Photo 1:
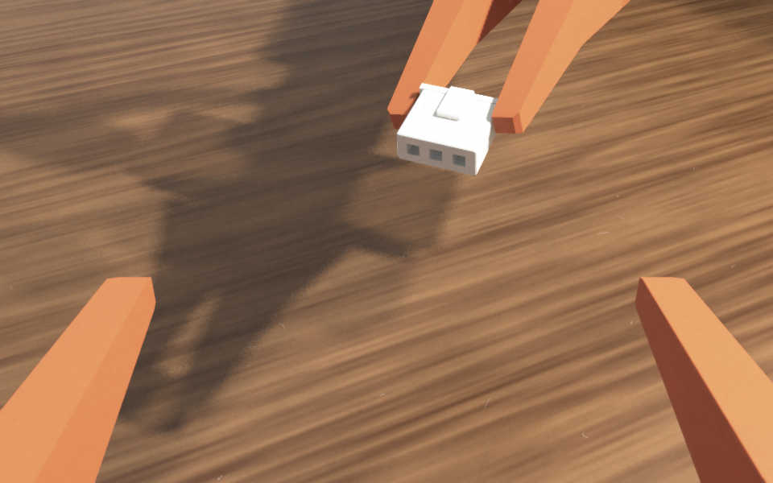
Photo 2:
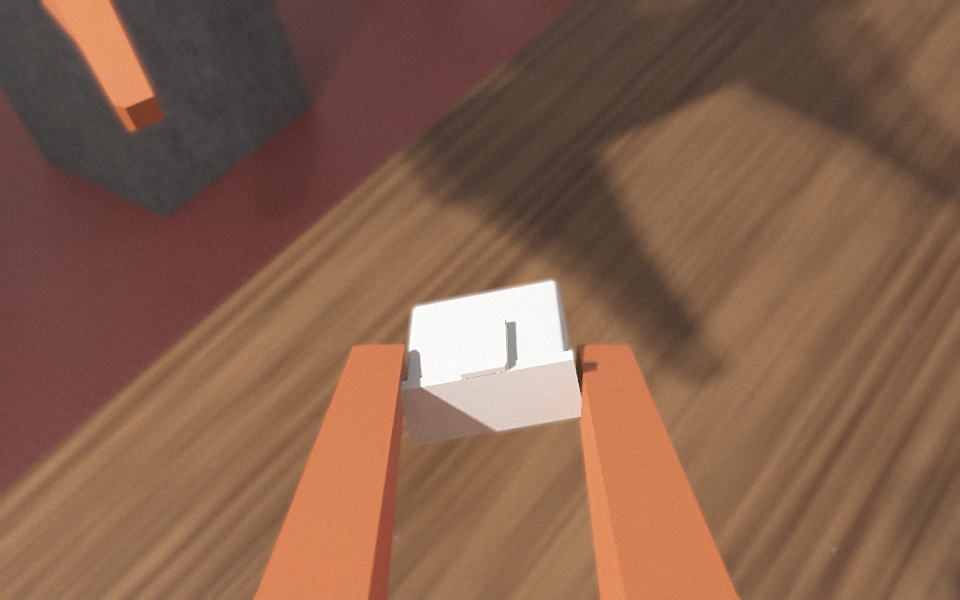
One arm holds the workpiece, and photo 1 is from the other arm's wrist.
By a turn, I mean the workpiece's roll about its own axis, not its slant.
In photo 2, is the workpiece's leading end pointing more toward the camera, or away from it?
away
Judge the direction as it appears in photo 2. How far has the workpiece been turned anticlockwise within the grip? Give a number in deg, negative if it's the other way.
13
